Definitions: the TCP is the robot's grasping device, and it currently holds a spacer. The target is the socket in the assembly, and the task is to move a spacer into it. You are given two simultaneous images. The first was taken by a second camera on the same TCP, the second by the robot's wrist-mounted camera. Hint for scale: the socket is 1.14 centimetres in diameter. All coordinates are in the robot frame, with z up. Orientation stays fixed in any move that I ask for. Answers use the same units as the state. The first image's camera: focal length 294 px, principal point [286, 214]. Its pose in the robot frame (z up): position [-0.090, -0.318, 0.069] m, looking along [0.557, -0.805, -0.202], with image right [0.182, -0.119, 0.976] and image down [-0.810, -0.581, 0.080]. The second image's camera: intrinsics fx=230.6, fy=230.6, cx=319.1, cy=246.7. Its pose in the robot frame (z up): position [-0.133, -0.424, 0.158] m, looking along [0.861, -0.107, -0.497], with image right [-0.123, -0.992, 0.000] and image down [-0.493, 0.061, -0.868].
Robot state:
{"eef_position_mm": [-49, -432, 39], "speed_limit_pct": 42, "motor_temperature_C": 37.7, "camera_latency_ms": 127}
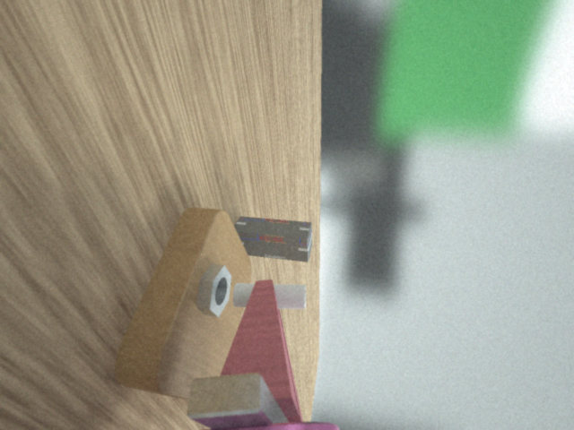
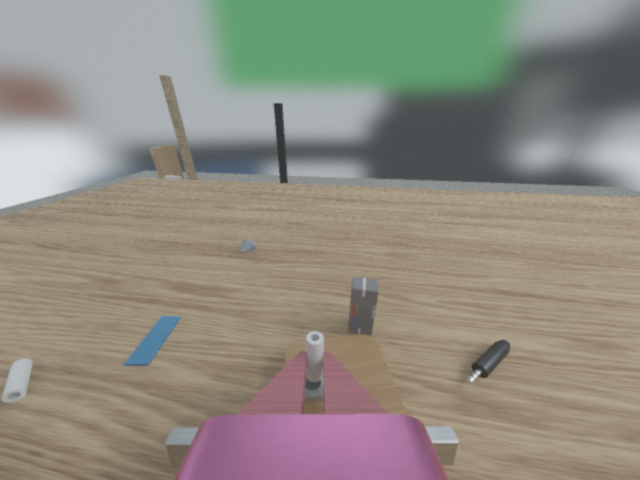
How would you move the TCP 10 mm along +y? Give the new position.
[-49, -422, 39]
